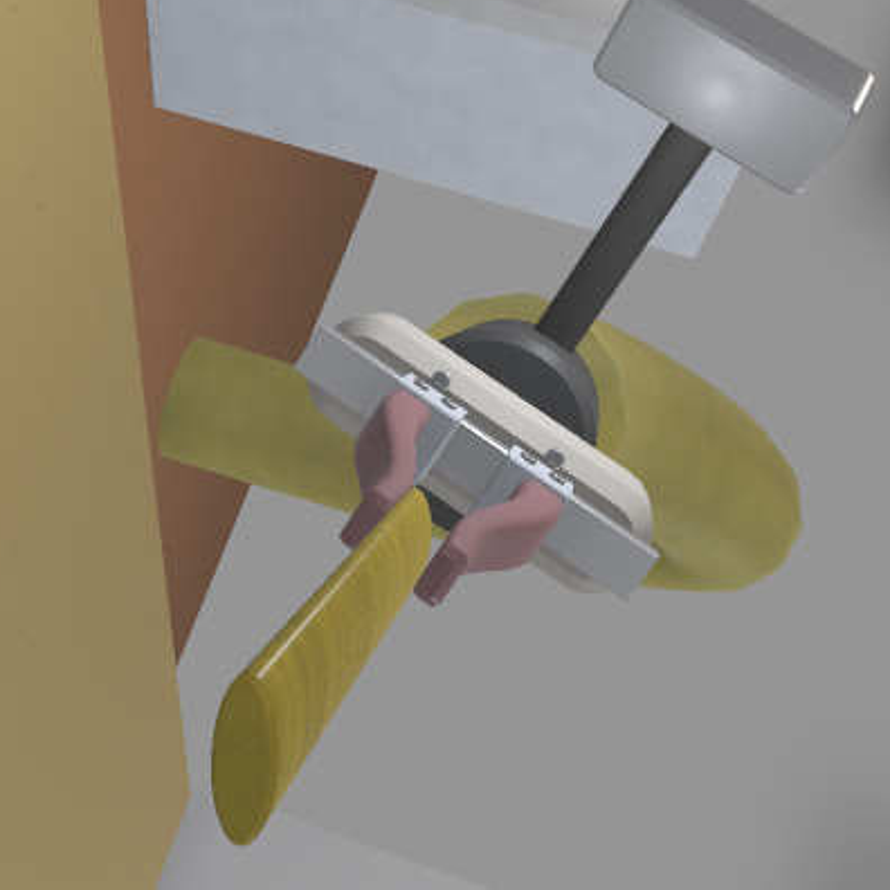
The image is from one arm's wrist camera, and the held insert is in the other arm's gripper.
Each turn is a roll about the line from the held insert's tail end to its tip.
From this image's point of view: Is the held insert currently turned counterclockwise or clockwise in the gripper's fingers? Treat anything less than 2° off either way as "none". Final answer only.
Counterclockwise
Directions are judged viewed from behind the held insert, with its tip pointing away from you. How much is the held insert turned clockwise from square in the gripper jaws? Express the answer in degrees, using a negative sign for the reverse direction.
30
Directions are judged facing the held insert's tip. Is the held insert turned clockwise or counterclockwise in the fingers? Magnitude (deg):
Counterclockwise, 30°
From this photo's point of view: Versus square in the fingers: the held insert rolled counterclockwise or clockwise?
Counterclockwise
